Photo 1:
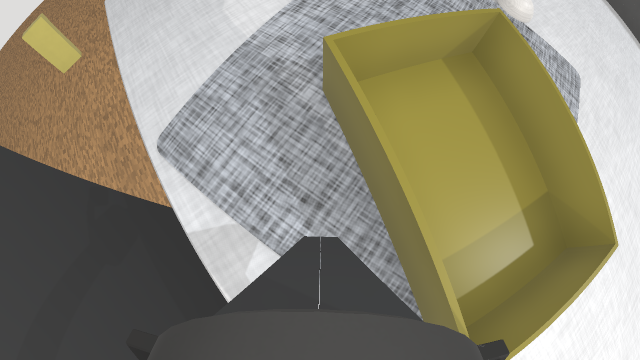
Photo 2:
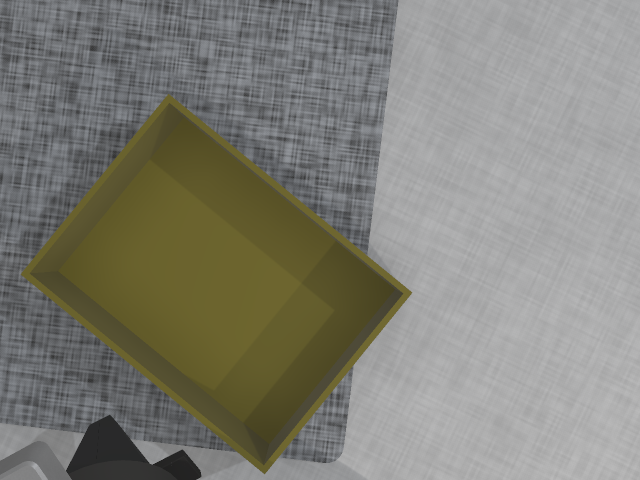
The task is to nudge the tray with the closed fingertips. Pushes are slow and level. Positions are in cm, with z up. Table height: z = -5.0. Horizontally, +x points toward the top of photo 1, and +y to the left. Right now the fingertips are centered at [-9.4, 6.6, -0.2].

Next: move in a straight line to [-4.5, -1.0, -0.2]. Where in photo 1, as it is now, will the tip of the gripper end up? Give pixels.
[467, 142]

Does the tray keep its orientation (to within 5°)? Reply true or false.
false

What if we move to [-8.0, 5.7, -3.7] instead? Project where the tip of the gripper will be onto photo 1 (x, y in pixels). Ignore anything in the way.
[336, 220]

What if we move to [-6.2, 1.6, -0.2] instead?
[425, 174]

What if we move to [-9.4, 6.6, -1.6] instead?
[320, 244]

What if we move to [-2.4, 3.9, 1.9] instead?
[382, 77]

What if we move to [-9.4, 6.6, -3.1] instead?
[320, 244]
